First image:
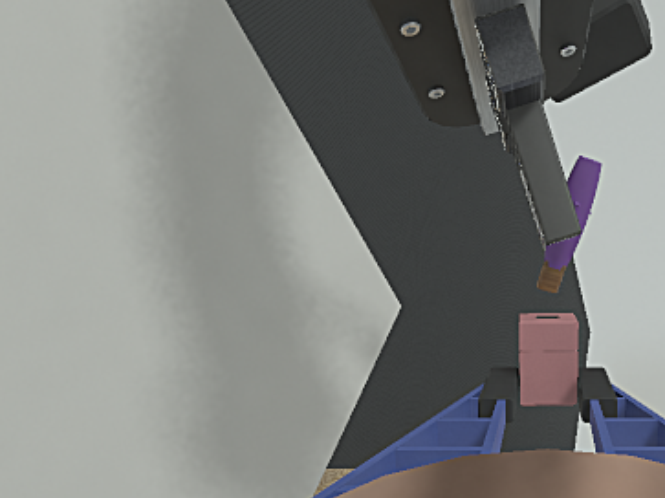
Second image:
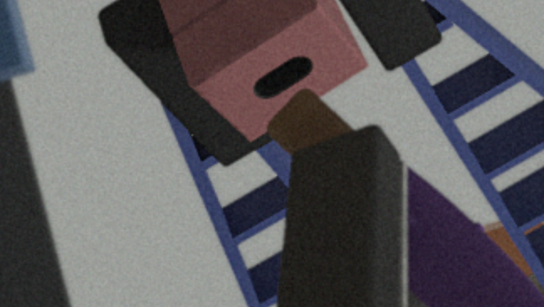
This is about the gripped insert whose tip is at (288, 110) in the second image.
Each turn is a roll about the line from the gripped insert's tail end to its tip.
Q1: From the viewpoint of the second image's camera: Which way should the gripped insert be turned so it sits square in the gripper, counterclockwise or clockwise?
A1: clockwise
